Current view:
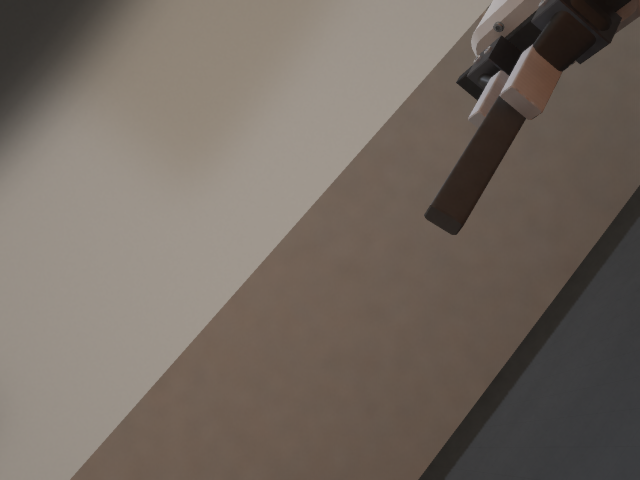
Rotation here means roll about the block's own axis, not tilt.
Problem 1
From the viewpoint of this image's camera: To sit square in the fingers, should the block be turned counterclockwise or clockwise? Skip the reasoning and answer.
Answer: clockwise

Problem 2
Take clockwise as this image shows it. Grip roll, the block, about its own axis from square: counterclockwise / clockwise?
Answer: counterclockwise
